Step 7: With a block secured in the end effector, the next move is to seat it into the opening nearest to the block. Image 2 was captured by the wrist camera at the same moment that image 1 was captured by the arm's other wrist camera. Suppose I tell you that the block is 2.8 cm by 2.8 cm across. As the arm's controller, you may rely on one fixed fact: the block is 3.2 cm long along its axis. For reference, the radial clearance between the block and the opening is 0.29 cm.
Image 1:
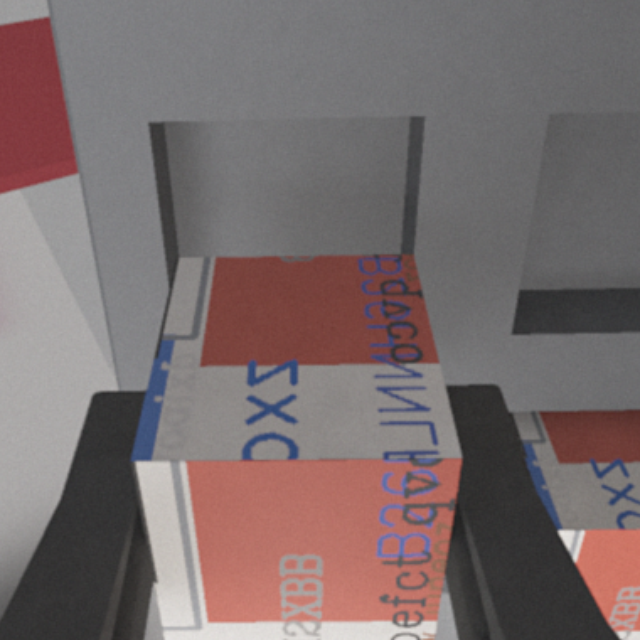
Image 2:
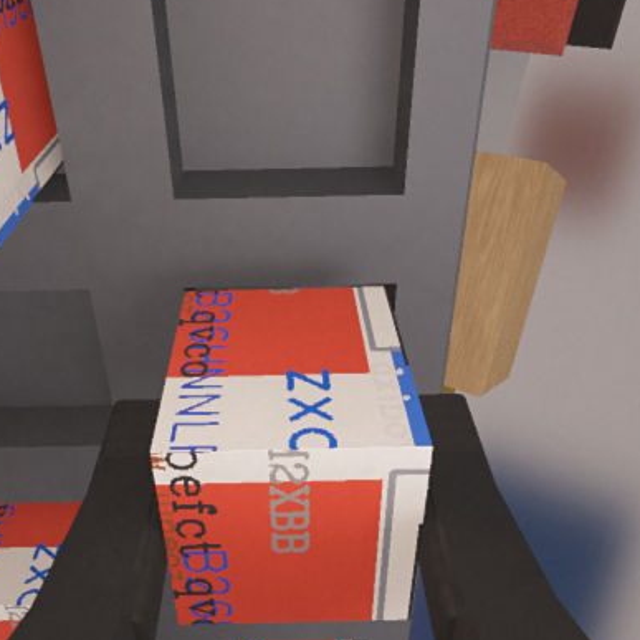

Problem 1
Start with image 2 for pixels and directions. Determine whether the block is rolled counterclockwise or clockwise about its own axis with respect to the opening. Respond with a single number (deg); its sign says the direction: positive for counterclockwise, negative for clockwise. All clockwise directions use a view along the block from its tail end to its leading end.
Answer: 0

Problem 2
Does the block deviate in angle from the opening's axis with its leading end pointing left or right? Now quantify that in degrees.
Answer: 1° left
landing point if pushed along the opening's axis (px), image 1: x=295, y=295

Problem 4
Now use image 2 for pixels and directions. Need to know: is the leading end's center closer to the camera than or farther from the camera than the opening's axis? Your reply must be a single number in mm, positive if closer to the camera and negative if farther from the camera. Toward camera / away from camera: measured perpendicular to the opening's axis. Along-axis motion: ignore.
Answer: 9.2

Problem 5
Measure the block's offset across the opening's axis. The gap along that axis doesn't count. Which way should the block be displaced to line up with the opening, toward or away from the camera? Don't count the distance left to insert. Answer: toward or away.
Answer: away
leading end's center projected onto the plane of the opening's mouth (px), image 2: x=286, y=325
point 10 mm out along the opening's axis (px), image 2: x=292, y=408
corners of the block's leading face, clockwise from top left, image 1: x=176, y=257, x=413, y=253, x=399, y=425, x=196, y=427
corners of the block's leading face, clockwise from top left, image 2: x=185, y=291, x=386, y=286, x=375, y=437, x=202, y=441
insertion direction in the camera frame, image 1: [0.00, -0.56, 0.83]
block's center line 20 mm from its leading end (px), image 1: x=297, y=466
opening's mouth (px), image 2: x=291, y=370
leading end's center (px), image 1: x=296, y=347
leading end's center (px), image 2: x=287, y=369
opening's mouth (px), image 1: x=289, y=238
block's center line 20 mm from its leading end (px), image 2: x=290, y=465
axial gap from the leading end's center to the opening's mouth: 11.8 mm

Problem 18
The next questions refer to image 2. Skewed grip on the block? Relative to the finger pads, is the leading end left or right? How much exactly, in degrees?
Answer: 1° left

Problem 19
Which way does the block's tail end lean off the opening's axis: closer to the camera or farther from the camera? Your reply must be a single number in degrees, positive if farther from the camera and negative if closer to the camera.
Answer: -1
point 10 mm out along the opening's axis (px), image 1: x=289, y=279

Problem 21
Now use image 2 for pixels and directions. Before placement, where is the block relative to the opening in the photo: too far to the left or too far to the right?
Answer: It's too far to the left.

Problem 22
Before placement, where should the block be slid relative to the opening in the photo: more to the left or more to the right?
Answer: It should be slid more to the right.
